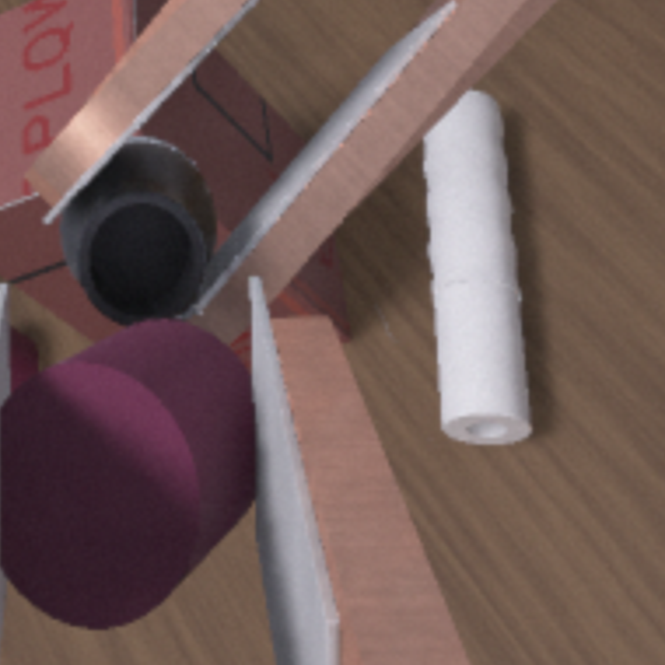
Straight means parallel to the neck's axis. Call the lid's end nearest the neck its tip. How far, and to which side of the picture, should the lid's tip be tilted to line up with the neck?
21° to the left

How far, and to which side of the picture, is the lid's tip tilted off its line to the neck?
21° to the right

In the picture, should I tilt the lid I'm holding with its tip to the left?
Yes

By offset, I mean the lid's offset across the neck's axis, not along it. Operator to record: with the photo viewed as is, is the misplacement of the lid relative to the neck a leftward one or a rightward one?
Rightward

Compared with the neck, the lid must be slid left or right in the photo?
Left

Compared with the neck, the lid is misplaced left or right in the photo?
Right

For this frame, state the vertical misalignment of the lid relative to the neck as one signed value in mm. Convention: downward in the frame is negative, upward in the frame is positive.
-10 mm

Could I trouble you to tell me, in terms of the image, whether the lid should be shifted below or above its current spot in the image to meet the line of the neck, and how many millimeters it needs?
Above, 10 mm
